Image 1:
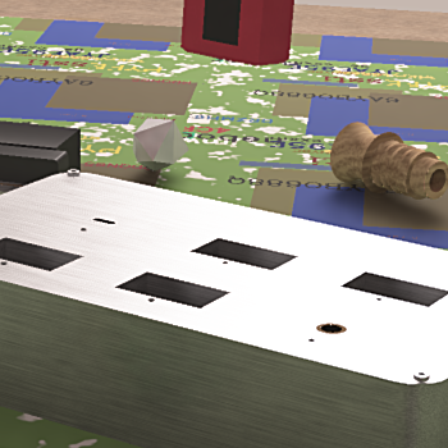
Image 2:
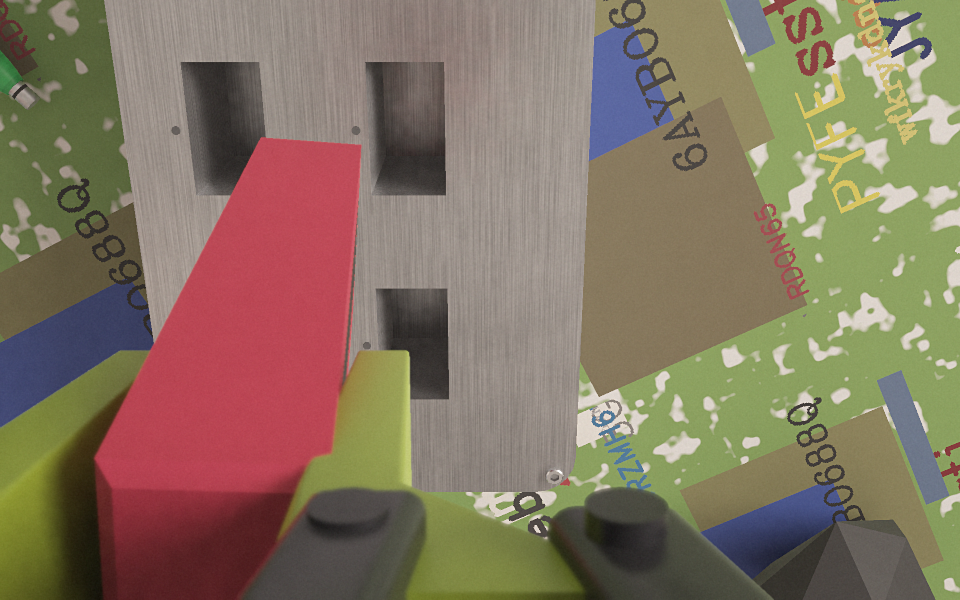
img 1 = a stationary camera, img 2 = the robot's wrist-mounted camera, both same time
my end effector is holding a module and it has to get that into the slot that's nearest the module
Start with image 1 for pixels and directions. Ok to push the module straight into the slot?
No. Tilt the module's rear end 3° left and 5° closer to the camera, pivoting on its tip. Twist it 6° counterclockwise, as seen from its rear end. Move the module 5.0 mm right and 10.3 mm farther from the camera. Then push it straight in.

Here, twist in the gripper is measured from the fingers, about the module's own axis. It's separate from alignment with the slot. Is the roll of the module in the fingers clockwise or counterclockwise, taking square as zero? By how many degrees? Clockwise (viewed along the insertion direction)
clockwise, 6°
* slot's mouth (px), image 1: (244, 253)
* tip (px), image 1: (234, 57)
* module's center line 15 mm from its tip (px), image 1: (238, 7)
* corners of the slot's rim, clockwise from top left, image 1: (188, 251), (218, 237), (300, 256), (272, 271)
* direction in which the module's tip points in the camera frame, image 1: [-0.10, 0.95, 0.29]
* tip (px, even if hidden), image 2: (309, 225)
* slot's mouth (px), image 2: (406, 130)
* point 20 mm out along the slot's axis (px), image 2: (399, 151)
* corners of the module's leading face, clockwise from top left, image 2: (270, 144), (352, 150), (345, 299), (268, 295)
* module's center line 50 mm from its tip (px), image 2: (278, 357)
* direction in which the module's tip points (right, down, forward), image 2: [-0.09, -0.38, 0.92]
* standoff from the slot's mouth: 65.5 mm
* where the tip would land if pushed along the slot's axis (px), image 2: (357, 135)
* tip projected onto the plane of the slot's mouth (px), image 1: (228, 264)
